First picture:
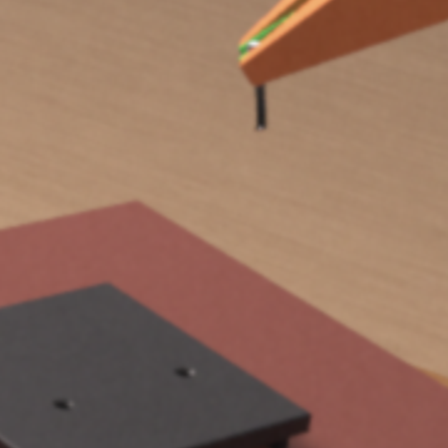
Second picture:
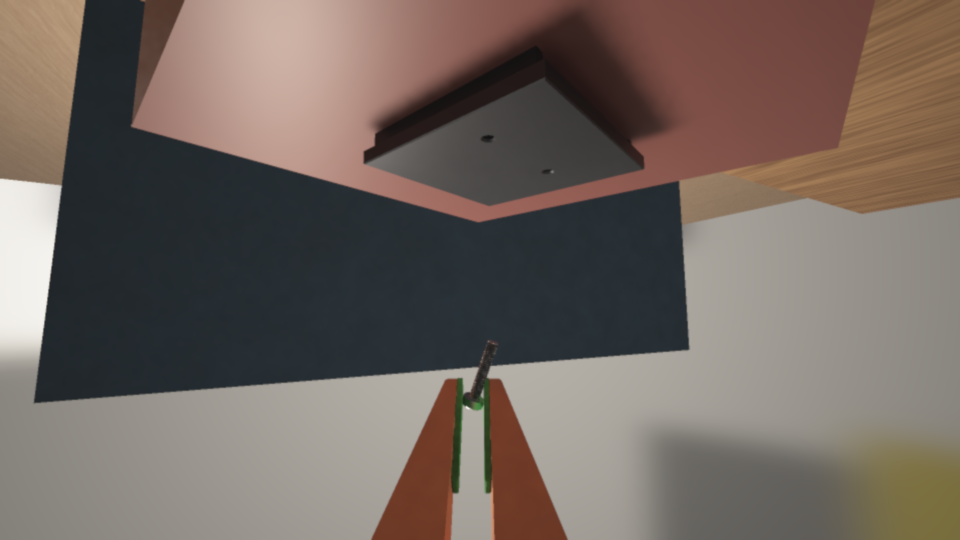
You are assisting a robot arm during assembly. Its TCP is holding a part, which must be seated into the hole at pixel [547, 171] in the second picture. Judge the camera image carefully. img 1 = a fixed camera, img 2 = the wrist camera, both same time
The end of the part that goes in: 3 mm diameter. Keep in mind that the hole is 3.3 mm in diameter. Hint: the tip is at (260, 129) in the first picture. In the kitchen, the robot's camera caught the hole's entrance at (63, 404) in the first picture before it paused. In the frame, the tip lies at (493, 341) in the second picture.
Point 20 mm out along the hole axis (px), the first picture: (74, 320)
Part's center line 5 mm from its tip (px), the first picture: (260, 105)
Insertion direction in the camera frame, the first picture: [-0.08, 0.82, 0.56]
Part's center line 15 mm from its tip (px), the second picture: (474, 395)
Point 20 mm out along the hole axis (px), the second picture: (548, 225)
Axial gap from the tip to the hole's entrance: 58.5 mm
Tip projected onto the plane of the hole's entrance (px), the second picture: (492, 126)
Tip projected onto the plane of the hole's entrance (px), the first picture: (218, 378)
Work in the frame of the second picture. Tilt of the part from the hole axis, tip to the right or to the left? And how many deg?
Right, 19 degrees
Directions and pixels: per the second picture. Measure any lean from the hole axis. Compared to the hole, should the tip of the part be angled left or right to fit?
Left.
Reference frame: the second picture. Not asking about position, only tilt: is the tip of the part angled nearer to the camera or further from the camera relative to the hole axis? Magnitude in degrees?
Nearer, 7 degrees
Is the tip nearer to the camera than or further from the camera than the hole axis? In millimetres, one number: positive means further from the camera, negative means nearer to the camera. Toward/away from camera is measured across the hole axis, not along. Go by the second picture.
-35.9
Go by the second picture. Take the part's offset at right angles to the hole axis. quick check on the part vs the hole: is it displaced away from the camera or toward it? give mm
toward the camera, 35.9 mm
